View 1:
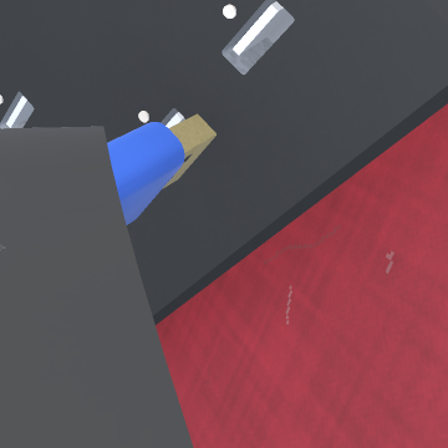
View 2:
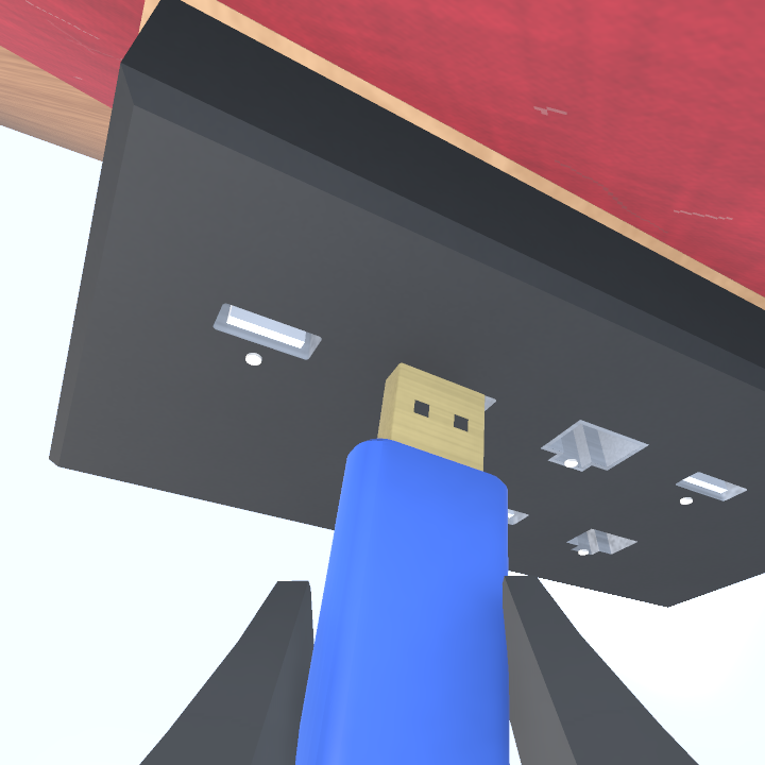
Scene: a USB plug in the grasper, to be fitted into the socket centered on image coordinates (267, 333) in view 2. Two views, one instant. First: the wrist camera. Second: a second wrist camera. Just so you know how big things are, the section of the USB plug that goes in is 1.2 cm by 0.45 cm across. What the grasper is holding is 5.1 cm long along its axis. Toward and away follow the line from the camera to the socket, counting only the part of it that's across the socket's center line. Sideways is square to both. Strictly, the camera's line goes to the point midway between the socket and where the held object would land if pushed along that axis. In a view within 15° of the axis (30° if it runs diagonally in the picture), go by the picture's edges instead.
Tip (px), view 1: (187, 147)
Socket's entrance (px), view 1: (256, 36)
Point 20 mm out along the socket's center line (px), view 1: (179, 86)
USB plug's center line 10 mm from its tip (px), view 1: (150, 168)
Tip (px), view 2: (435, 386)
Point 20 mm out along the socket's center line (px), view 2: (242, 478)
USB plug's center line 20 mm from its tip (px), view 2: (423, 537)
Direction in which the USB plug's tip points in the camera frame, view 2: [0.12, -0.79, 0.60]
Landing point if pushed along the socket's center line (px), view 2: (434, 368)
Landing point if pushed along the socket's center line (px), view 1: (197, 139)
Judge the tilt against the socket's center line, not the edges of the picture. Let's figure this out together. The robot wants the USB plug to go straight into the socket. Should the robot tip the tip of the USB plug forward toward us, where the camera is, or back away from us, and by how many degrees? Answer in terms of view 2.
Back away from us, 2 degrees.
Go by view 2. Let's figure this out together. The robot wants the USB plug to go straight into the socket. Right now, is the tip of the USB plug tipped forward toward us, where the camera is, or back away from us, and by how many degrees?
Forward toward us, 2 degrees.
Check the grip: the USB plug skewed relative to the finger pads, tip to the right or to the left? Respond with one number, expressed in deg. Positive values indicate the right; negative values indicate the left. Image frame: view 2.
7
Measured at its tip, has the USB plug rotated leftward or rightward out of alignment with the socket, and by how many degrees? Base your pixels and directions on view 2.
Rightward, 6°
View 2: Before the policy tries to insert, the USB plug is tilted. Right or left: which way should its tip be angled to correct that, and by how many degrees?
Left, 6 degrees
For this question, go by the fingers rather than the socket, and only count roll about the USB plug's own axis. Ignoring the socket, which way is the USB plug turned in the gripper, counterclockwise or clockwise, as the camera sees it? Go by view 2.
It's turned clockwise in the gripper.
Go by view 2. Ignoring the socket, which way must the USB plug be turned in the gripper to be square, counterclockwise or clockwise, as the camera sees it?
It must be turned counterclockwise in the gripper.
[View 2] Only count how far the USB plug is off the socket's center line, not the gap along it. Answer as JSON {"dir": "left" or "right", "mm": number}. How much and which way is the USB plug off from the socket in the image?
{"dir": "right", "mm": 21}
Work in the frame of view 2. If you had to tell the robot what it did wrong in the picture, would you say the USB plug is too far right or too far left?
I'd say it's too far right.
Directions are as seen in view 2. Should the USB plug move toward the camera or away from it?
toward
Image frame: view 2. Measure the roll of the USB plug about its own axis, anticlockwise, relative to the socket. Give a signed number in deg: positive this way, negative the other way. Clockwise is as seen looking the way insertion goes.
3
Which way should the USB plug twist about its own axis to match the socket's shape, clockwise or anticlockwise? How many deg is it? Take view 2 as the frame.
3 deg clockwise
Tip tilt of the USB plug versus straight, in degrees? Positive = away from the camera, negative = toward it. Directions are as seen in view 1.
+4°
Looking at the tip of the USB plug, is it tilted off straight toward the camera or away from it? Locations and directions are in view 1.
Away
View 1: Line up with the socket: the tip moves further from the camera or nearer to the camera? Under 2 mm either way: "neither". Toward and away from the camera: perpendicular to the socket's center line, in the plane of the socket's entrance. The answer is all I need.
Nearer
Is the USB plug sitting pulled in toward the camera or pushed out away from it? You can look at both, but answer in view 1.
Pushed out away from the camera, 20 mm.
